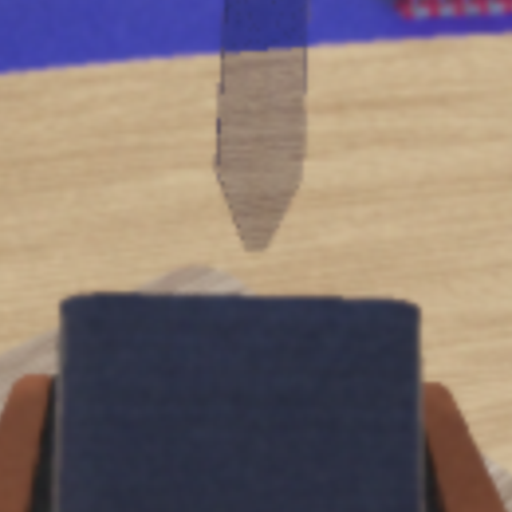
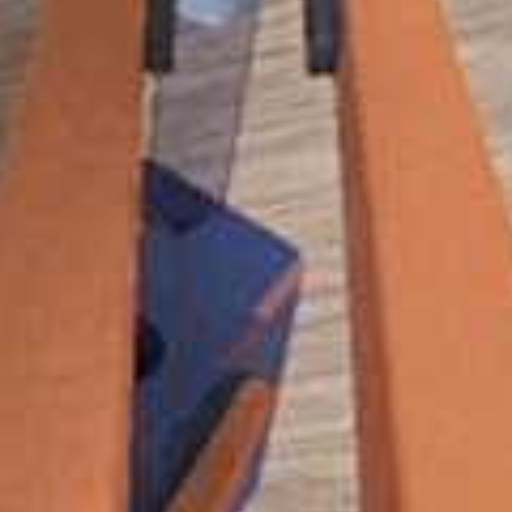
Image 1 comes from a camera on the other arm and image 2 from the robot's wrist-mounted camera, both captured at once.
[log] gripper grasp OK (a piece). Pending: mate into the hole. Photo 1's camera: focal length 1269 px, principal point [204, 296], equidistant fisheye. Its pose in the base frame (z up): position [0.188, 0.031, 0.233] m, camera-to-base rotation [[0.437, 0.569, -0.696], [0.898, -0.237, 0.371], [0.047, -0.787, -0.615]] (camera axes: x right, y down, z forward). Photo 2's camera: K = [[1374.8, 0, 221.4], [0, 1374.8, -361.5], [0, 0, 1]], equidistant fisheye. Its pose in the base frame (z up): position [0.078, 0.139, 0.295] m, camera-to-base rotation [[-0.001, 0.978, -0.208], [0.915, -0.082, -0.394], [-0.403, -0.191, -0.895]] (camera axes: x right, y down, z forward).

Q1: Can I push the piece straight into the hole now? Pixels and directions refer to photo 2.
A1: Not yet. Tilt the piece's back end 2° left, pivoting on its tip. Move the piece 5.5 mm left and 9.3 mm closer to the camera. Then slide it straight in.

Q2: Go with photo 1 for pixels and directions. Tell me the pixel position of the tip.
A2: [255, 249]

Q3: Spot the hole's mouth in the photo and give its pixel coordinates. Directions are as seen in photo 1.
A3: [274, 338]

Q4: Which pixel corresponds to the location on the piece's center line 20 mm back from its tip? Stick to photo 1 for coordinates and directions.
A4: [264, 47]

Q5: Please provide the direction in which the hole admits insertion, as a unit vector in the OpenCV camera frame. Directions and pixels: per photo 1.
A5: [-0.02, 0.97, -0.24]

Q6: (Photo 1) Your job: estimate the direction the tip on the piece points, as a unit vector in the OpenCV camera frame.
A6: [-0.05, 0.97, -0.25]

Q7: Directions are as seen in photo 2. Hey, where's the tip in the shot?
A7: [181, 226]

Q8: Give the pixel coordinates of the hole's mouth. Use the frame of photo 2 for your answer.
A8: [123, 348]

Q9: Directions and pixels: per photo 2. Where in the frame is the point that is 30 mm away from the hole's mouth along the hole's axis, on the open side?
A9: [124, 190]

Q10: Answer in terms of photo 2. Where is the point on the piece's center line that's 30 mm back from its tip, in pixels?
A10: [206, 43]

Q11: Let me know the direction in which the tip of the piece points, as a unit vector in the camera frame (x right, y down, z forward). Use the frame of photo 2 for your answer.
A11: [-0.09, 0.83, 0.55]

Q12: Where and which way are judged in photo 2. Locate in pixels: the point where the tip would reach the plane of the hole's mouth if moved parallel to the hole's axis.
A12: [177, 277]

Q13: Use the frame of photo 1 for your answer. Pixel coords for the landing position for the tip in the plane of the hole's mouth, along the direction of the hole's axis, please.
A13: [255, 363]

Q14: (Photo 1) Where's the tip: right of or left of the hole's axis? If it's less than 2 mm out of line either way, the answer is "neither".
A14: neither

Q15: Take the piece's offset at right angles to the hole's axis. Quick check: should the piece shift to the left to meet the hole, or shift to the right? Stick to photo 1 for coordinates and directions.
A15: It should shift to the right.
